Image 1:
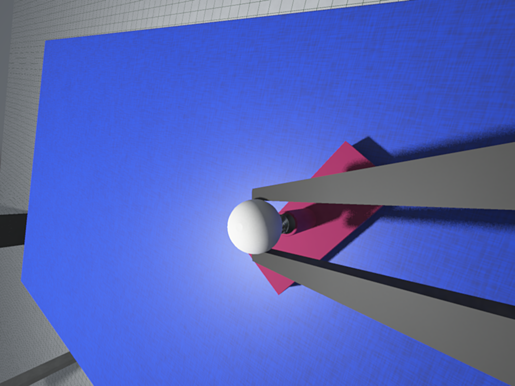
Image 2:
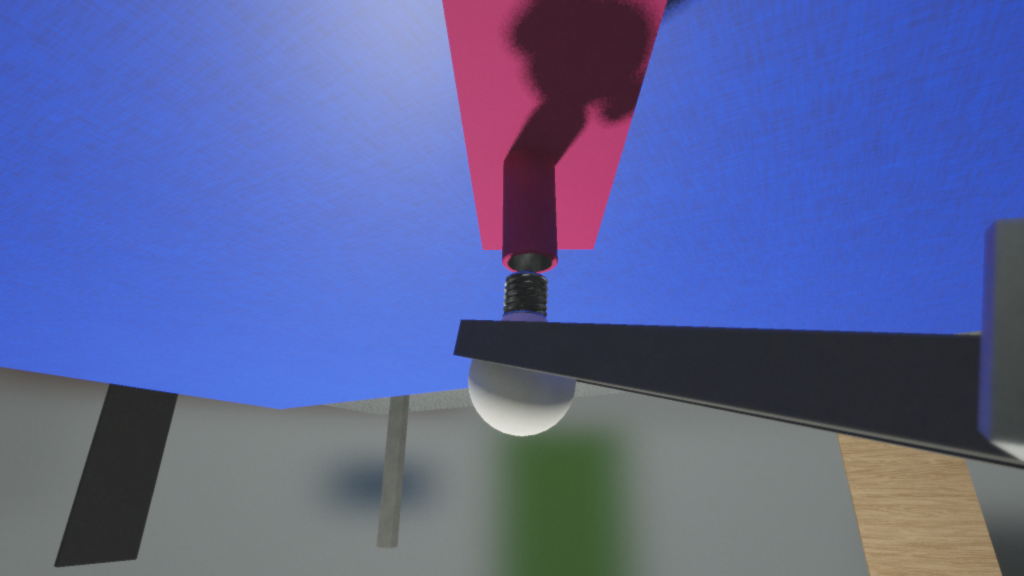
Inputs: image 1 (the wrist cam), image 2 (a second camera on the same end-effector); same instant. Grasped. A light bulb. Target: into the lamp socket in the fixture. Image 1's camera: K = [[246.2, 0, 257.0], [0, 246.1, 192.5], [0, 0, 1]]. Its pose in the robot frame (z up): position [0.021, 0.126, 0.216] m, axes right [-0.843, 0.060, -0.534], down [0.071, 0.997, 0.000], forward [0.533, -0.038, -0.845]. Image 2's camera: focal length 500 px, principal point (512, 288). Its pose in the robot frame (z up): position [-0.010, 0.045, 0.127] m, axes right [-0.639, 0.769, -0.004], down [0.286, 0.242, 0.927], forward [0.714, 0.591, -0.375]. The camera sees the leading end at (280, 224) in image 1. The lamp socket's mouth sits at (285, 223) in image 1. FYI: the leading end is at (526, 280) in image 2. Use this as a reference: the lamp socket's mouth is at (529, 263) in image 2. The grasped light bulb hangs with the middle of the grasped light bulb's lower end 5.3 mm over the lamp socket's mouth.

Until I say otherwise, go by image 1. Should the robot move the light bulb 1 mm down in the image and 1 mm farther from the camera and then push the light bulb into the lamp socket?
No. That move goes the wrong way. Swing the light bulb's tail end 4 deg down in the image, pivoting on its leading end. Move the light bulb 1 mm down in the image and 1 mm closer to the camera. Then push it straight in.
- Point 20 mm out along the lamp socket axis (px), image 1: (271, 227)
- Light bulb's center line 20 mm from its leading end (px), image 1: (265, 225)
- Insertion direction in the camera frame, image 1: [0.53, 0.00, 0.85]
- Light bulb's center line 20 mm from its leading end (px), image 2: (523, 340)
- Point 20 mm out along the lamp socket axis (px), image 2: (530, 323)
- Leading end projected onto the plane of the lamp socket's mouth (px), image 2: (526, 264)
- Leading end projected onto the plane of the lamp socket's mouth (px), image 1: (283, 223)
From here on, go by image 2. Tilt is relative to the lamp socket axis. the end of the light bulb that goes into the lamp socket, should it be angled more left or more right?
left
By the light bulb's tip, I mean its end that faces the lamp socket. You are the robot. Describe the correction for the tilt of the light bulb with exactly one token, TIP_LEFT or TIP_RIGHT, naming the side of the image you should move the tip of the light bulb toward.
TIP_LEFT
